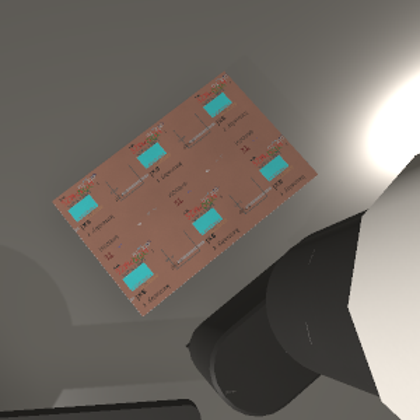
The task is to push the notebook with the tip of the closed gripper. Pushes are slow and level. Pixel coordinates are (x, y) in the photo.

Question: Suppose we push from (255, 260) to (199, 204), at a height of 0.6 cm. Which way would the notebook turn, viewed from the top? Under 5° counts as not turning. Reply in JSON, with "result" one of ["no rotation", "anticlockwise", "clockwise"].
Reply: {"result": "no rotation"}
